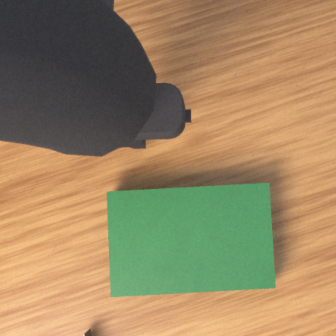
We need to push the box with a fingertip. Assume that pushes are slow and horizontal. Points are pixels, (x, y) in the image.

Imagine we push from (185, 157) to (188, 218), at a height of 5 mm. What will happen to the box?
It slides along with almost no turn.
